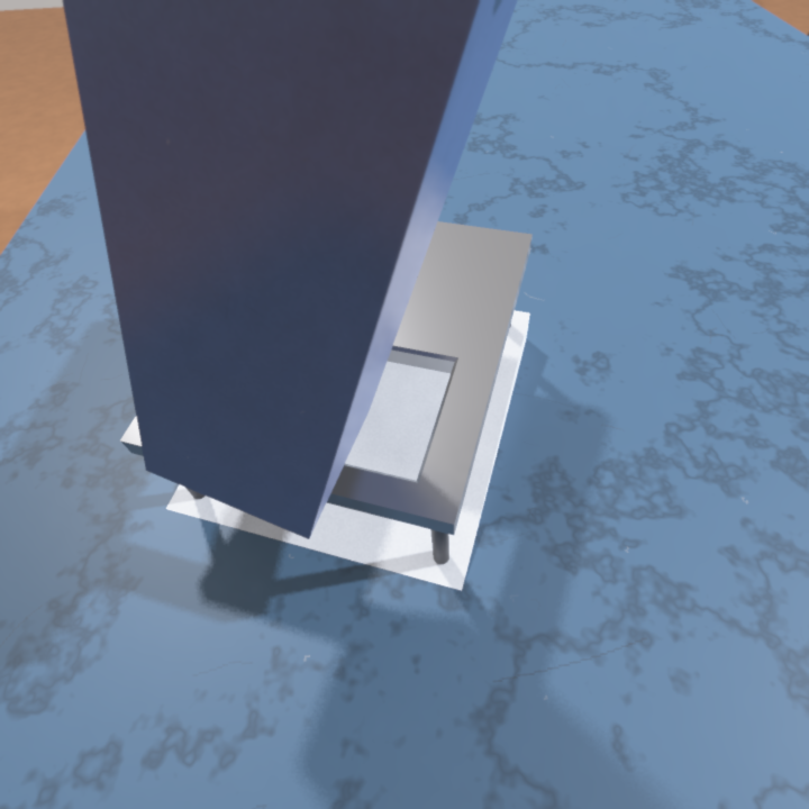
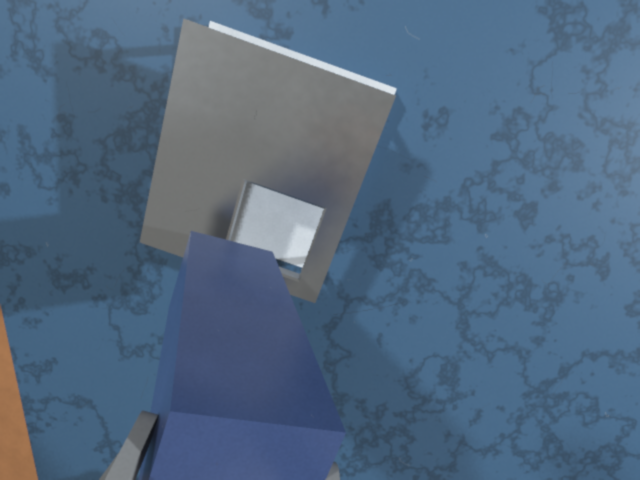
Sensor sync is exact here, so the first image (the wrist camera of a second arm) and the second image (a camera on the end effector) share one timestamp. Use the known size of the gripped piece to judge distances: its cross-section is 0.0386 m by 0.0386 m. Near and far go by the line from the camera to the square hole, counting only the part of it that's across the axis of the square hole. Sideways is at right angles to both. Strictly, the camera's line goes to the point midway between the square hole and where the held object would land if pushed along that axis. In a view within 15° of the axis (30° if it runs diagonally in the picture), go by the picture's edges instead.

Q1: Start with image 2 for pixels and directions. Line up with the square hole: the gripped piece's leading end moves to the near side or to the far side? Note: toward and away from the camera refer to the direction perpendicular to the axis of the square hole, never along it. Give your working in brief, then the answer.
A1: Image 2: tip at (221, 278), square hole at (272, 232)
Image 1: tip at (267, 438), square hole at (367, 400)
Let g be the gap along the axis, d the offset away from image 2's camera, and s the offset to the right in image 2
s ≈ -9.0 mm
In image 2 it looks 30.6 mm out along the axis: 0.39 g + 0.92 d + 0.05 s = 30.6
In image 1 it looks -3.8 mm out along the axis: 0.58 g - 0.6 d - 0.54 s = -3.8
Solving: g = 13.9 mm, d = 27.9 mm
So: near side
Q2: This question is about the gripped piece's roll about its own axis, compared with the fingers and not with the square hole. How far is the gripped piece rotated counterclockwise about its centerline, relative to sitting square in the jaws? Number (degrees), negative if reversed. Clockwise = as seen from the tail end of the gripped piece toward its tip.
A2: 1
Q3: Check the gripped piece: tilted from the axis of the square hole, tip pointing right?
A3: no
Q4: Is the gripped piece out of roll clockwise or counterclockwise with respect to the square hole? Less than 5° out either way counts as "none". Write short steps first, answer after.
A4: Across its tip, its midline runs from (179, 269) to (260, 287)
Matched to the square hole, that would run from (179, 270) to (260, 286)
So it's rolled about 1° clockwise
So: none
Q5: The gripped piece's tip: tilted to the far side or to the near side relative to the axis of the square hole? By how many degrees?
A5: far side, 12°
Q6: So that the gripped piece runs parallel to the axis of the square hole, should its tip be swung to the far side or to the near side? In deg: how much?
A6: near side, 12°
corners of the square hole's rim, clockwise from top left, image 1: (327, 335), (454, 359), (416, 478), (274, 445)
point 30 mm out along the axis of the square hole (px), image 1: (351, 327)
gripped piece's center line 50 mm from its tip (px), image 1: (287, 284)
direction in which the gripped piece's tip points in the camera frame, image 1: [-0.25, 0.58, 0.78]
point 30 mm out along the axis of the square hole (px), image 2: (258, 257)
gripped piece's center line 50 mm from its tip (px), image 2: (225, 334)
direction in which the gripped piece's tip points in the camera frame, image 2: [-0.23, -0.32, 0.92]
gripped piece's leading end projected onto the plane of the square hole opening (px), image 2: (229, 266)
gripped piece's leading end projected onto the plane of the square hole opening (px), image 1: (281, 466)
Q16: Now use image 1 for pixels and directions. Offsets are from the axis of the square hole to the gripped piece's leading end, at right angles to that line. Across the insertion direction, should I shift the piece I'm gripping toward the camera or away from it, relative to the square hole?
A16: I should shift it away from the camera.
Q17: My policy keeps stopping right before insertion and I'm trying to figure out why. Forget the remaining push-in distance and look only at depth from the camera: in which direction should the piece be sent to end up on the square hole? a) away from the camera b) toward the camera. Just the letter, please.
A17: a
